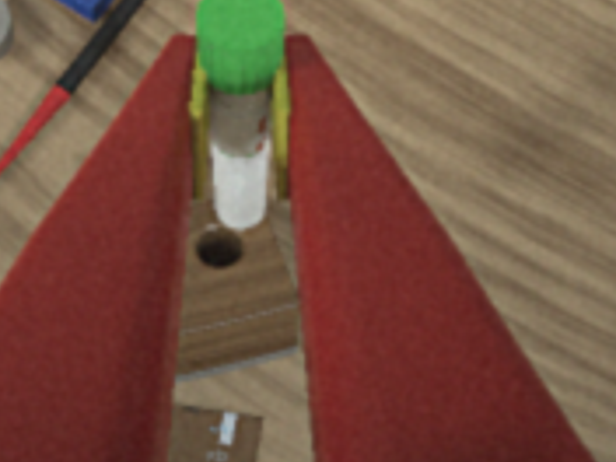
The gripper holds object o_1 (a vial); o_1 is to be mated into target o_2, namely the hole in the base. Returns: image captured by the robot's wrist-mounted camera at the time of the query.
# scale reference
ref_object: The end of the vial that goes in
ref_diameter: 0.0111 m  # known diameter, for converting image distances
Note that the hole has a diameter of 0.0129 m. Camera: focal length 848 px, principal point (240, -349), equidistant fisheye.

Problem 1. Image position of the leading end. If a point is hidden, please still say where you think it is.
(240, 208)
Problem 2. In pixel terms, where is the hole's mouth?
(220, 245)
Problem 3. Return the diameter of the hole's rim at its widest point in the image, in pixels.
48 px
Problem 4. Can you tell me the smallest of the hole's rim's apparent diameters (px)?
39 px
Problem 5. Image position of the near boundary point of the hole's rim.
(221, 265)
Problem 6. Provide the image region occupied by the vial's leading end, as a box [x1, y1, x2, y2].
[218, 190, 262, 227]
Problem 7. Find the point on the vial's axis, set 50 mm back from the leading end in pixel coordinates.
(240, 108)
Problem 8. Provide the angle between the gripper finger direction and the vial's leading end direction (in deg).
60 deg
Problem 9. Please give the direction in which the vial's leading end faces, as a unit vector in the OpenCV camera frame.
[0.00, 0.87, 0.50]
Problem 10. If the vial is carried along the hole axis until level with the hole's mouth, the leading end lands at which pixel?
(243, 279)
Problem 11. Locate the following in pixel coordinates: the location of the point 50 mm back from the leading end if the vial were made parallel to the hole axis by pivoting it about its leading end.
(236, 84)
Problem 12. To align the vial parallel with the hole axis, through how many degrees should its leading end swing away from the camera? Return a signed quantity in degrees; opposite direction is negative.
-6
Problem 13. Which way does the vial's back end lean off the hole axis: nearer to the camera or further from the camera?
Nearer
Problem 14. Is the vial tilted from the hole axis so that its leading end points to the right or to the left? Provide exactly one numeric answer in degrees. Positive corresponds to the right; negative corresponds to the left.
-1
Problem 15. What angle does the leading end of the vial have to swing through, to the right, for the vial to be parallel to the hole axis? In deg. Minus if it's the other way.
1
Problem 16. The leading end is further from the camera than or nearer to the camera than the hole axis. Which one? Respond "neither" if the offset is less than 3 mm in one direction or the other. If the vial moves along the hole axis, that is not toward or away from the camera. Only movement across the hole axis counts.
Nearer
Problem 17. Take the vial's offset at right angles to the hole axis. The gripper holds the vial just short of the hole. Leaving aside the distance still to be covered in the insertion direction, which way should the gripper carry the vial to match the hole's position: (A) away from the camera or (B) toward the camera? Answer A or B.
A
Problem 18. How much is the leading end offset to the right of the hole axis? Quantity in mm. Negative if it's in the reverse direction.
5.6
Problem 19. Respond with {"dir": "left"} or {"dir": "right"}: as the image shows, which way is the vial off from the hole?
{"dir": "right"}
